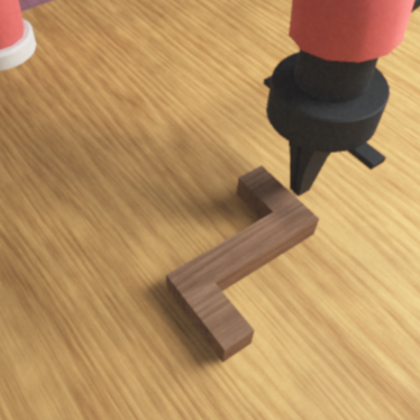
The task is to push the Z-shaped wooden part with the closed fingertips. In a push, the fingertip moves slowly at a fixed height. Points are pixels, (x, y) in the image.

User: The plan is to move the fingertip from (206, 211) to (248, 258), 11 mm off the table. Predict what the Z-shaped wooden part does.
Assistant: It slides along with almost no turn.
